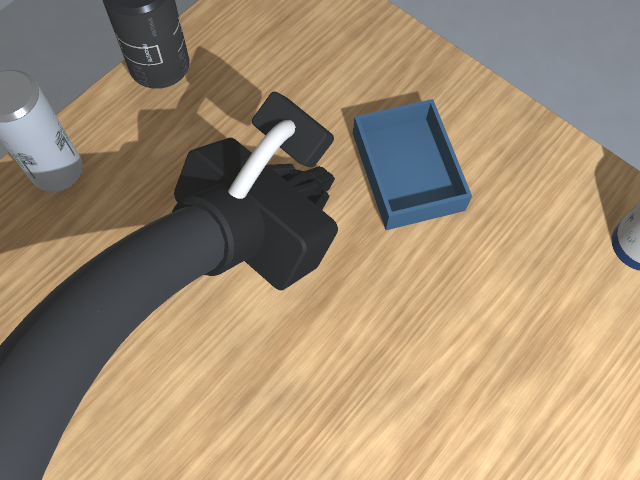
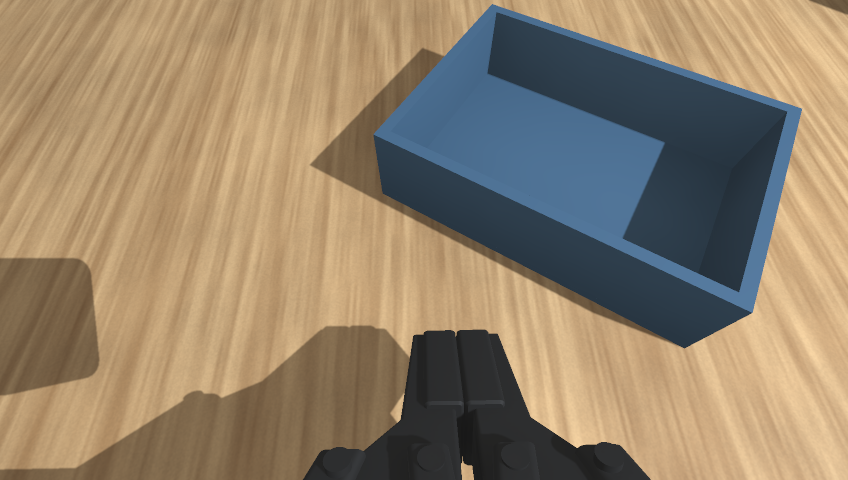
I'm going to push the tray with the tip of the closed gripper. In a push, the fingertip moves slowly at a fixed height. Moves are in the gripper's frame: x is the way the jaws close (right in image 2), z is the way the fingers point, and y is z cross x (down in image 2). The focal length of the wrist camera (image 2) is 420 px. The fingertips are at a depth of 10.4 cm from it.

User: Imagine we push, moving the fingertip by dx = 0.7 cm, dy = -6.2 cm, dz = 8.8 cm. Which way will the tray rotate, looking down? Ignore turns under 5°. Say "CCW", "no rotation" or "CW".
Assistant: CW
